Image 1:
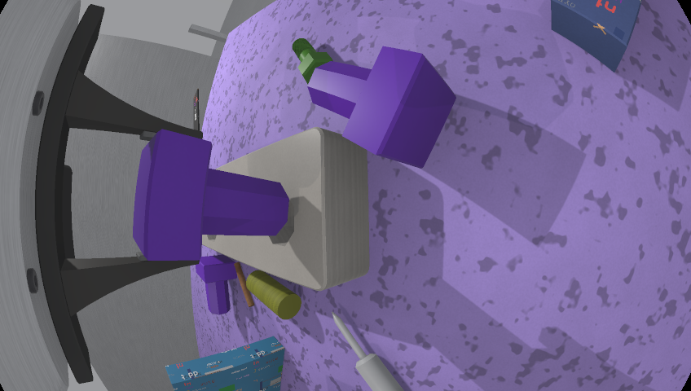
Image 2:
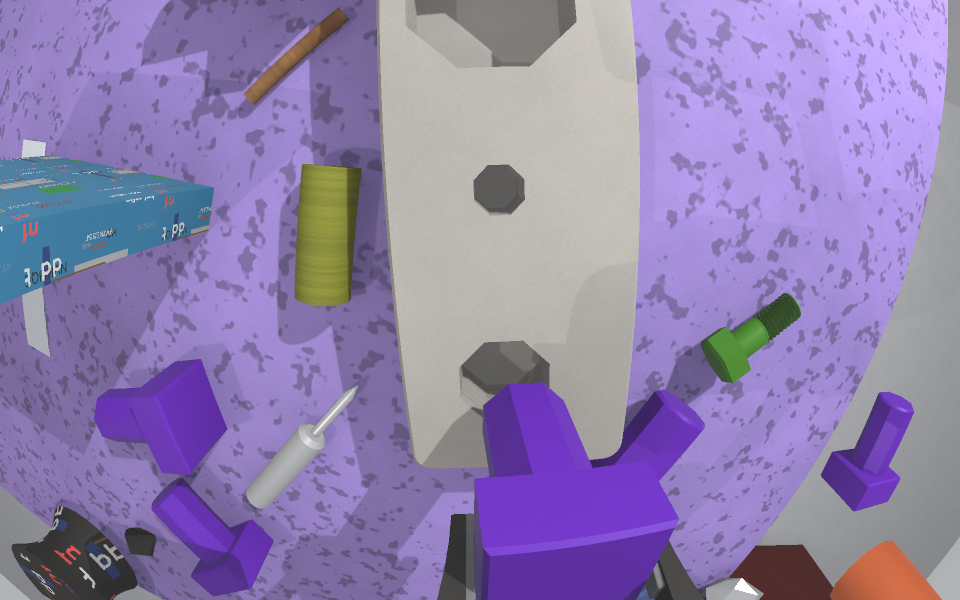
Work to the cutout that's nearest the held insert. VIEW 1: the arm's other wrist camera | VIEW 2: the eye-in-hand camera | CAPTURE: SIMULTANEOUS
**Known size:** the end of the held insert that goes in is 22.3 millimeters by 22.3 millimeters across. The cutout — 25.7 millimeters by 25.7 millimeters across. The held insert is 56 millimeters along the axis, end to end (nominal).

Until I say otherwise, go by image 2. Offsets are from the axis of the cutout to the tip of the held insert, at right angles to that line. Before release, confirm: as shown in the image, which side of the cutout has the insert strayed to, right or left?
Right
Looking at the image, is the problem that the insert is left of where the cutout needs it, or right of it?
It's right of it.
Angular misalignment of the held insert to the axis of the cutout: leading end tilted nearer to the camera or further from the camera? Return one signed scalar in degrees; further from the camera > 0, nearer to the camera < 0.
-7.2
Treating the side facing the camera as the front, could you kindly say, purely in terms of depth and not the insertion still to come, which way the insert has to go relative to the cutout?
Toward the front
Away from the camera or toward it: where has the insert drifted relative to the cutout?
Away from it
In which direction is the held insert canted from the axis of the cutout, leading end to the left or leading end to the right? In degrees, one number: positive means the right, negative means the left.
-4.0
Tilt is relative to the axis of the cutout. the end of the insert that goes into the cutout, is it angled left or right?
left
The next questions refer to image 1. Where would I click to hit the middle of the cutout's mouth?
x=277, y=218
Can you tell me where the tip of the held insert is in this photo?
x=273, y=208
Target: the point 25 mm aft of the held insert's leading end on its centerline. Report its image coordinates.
x=221, y=203
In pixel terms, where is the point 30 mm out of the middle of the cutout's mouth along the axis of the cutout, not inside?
x=217, y=220
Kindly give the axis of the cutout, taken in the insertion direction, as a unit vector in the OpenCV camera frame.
[0.66, 0.02, 0.75]
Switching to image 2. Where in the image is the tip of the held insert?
x=522, y=413
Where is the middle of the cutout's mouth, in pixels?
x=504, y=382
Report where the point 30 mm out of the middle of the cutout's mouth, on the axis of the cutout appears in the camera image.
x=512, y=444
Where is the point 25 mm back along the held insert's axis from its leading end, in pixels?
x=540, y=477
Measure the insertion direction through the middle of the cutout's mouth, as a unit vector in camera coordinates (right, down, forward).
[-0.01, -0.29, 0.96]
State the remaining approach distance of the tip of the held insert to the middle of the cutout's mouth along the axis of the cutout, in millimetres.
7 mm
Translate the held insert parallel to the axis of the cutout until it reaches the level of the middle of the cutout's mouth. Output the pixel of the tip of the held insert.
x=520, y=402
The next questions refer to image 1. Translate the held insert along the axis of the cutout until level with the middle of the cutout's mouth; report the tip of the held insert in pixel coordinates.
x=285, y=208
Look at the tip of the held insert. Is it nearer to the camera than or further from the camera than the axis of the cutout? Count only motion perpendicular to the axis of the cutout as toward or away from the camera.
Nearer
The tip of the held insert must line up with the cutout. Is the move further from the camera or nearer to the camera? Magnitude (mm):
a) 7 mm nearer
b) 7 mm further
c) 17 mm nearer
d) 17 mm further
b
